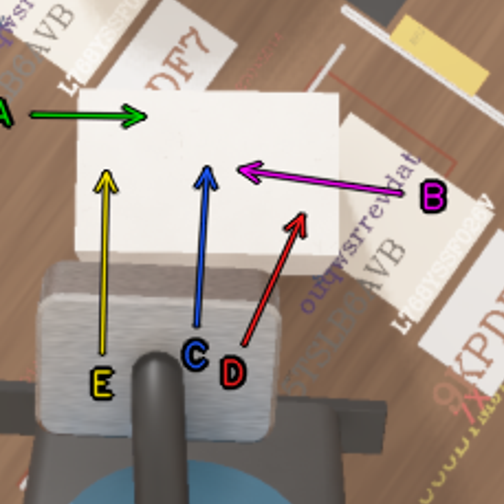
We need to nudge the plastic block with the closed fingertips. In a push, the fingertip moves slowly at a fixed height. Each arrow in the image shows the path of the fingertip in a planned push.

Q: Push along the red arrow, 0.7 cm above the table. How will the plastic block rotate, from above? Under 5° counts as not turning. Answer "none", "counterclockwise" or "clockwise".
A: counterclockwise
